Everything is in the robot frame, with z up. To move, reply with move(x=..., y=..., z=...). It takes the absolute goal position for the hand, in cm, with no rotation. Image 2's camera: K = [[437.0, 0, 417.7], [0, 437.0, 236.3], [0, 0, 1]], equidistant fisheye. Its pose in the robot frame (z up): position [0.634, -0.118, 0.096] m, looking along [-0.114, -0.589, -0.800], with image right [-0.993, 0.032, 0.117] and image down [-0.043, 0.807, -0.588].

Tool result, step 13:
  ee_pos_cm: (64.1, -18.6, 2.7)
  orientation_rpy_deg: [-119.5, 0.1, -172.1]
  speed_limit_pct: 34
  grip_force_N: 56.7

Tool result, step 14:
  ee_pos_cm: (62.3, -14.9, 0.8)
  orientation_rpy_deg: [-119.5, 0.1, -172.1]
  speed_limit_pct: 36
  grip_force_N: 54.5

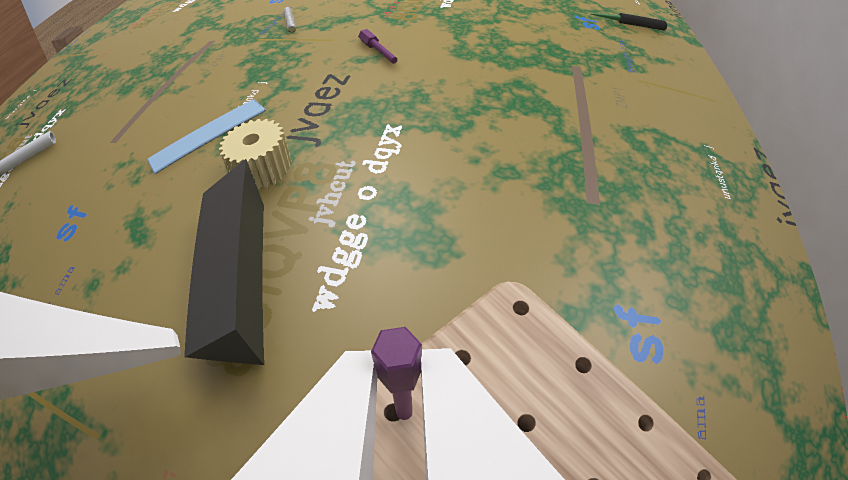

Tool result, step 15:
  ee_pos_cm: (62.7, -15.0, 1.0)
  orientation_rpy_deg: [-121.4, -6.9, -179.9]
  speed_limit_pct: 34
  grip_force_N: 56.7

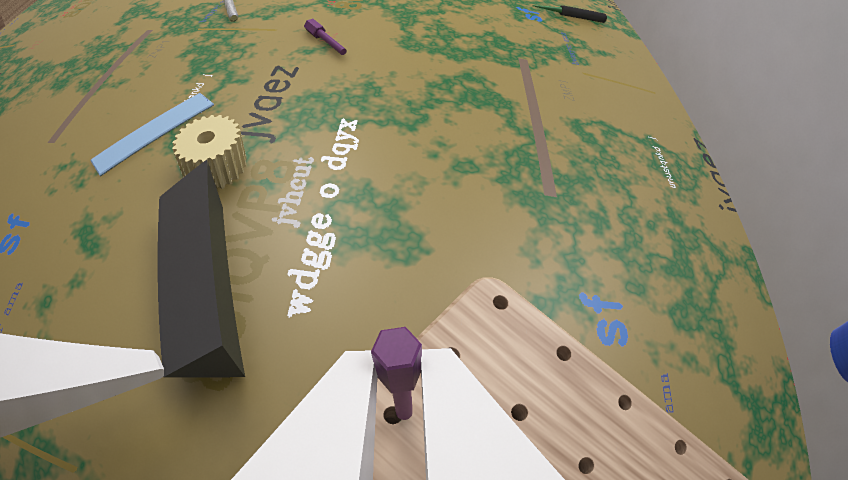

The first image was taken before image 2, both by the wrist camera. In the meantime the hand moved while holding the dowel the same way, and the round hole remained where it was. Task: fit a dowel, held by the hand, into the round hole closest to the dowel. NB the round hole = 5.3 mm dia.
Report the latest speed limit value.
34%

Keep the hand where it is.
move(x=62.7, y=-15.0, z=1.0)

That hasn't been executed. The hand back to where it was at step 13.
move(x=64.1, y=-18.6, z=2.7)
